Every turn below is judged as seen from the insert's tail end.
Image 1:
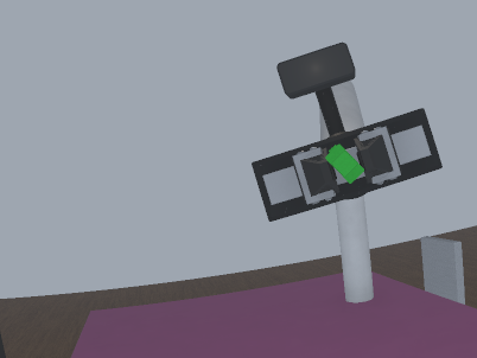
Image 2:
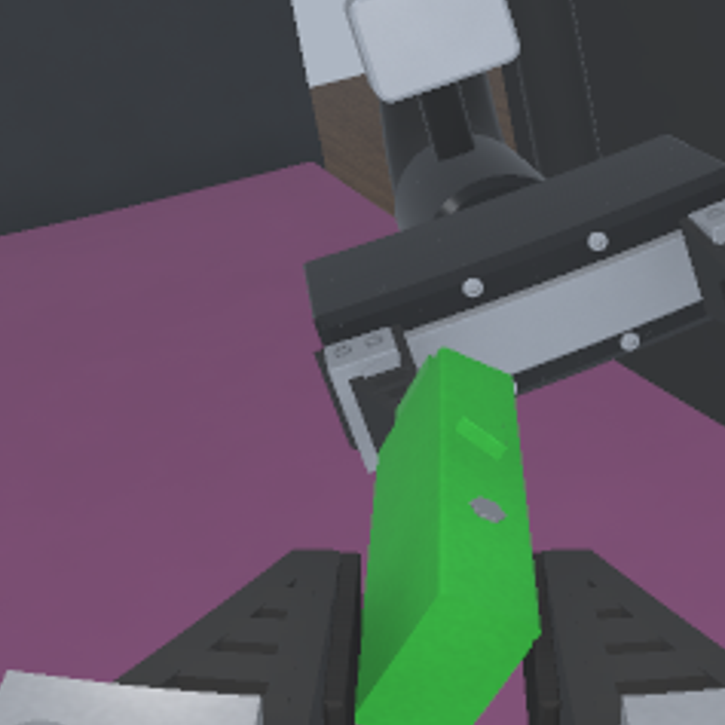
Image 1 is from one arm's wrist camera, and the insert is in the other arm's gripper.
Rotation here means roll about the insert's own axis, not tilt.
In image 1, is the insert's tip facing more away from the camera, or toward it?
toward

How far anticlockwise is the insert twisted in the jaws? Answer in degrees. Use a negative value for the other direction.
-27

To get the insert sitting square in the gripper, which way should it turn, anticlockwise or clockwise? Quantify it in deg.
anticlockwise, 27°
